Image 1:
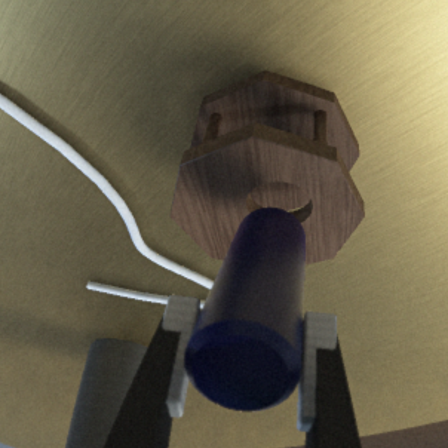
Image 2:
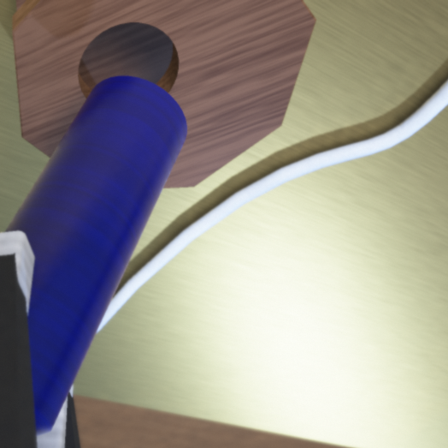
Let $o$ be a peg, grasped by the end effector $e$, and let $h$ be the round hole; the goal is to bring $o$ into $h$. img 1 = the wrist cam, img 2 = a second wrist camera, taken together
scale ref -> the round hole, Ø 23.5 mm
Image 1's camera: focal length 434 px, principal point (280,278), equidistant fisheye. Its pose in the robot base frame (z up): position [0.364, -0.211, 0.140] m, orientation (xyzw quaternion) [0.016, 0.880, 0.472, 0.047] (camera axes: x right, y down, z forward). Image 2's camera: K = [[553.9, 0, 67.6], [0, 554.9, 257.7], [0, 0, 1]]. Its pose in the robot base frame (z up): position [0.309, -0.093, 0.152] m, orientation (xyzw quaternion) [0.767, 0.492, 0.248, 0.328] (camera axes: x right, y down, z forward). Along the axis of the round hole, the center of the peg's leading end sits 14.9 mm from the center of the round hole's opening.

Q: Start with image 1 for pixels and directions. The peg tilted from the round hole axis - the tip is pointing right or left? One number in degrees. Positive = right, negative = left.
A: 3

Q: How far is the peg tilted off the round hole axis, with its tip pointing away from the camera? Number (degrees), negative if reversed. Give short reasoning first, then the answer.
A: If it were straight, the peg would be seen about 51° from end-on
It's seen about 22° from end-on
Its tail end leans 51 - 22 = 29° towards the camera, so its tip points away from the camera
Answer: 29

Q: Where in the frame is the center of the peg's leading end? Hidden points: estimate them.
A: (271,238)

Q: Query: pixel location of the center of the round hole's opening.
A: (279,205)

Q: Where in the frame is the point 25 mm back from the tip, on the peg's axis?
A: (263,271)

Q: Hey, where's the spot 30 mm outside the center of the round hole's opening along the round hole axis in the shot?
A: (272,276)

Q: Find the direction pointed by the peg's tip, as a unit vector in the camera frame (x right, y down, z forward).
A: [0.07, -0.45, 0.89]

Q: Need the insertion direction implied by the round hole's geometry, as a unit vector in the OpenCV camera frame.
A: [0.07, -0.83, 0.55]

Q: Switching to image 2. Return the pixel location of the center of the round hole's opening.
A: (128,71)

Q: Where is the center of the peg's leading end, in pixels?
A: (139,114)

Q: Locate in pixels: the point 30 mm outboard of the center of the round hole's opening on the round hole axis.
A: (148,152)

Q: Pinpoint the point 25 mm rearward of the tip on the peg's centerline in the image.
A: (93,198)

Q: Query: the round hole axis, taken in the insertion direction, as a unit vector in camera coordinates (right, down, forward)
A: [-0.06, -0.75, 0.66]

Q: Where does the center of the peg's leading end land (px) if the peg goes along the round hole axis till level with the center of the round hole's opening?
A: (130,77)

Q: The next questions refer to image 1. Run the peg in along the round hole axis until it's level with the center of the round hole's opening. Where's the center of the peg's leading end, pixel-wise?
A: (274,205)

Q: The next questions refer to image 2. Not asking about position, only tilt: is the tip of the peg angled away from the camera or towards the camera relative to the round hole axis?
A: Towards
